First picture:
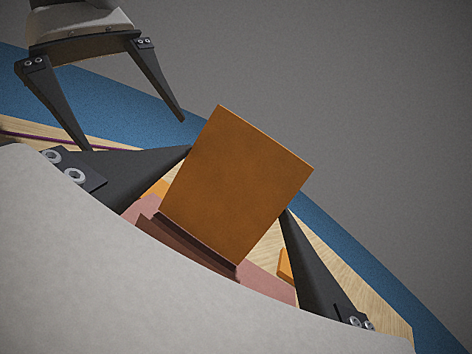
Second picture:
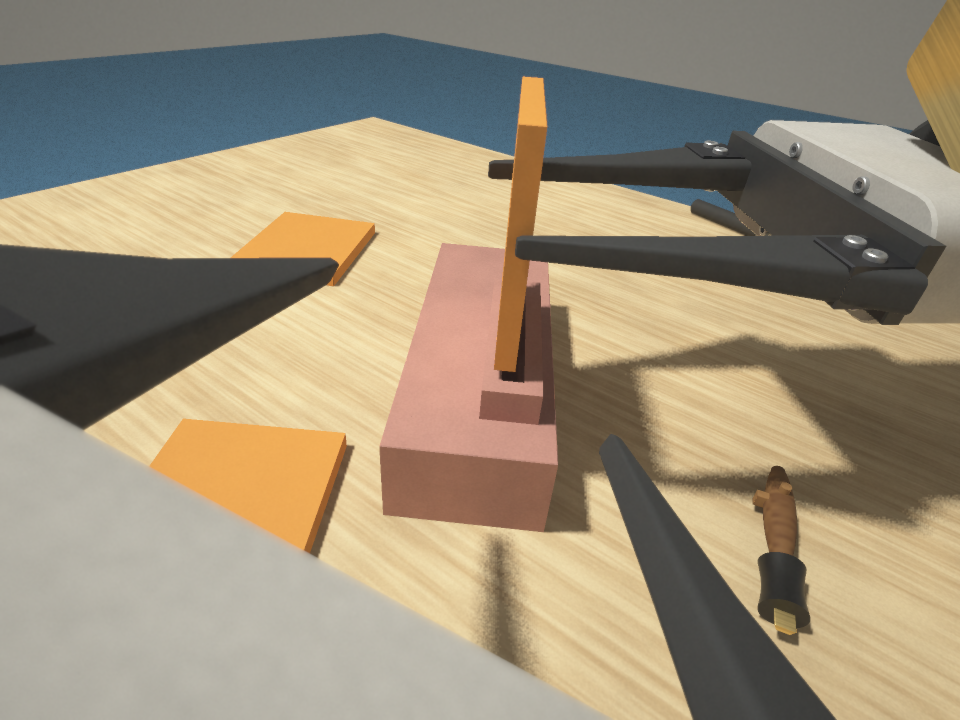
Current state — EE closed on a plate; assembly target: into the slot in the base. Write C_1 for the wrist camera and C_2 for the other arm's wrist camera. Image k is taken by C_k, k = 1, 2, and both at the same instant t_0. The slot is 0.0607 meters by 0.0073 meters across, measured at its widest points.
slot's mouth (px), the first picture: (194, 242)
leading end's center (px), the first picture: (198, 236)
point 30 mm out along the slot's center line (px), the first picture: (219, 205)
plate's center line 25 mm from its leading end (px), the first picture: (219, 205)
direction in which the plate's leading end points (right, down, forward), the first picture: [-0.54, 0.80, 0.27]
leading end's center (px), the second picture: (507, 319)
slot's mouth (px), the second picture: (515, 328)
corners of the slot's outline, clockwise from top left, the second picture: (508, 286), (526, 288), (524, 382), (501, 380)
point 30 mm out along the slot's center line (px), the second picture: (524, 251)
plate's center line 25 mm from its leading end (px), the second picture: (515, 255)
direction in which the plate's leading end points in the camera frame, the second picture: [-0.06, 0.80, 0.59]
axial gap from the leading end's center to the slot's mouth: 3.6 mm
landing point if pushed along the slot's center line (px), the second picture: (506, 328)
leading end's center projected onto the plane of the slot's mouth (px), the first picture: (195, 239)
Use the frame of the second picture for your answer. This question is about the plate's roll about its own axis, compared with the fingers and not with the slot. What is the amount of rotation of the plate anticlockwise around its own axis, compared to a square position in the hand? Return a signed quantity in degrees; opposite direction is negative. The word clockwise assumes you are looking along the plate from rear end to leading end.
-10
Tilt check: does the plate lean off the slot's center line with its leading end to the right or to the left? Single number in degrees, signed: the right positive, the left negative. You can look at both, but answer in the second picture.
0
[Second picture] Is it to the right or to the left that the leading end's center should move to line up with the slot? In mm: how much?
3.0 mm right
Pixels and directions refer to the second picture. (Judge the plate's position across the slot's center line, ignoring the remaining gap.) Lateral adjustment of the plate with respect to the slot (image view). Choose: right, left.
Right
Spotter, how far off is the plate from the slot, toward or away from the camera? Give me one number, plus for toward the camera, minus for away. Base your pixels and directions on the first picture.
-3.0 mm
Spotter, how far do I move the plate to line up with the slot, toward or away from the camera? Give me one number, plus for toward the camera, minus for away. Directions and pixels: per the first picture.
+3.0 mm
